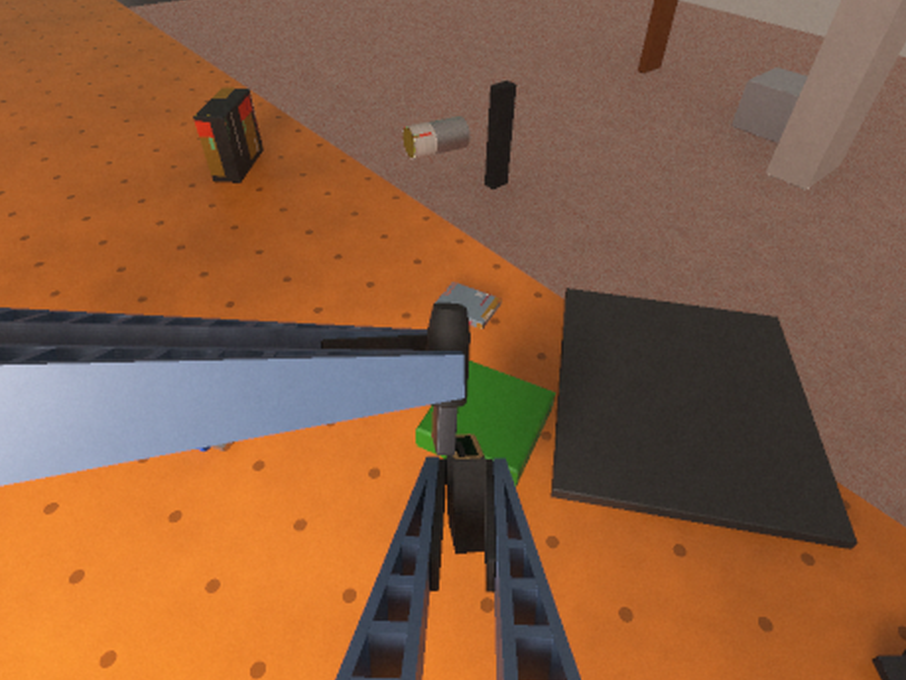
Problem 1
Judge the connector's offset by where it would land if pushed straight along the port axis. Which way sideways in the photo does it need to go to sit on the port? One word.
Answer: right
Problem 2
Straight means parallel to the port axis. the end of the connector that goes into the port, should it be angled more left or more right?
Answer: right
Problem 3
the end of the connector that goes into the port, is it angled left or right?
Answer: left
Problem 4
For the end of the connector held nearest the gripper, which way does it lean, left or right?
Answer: right
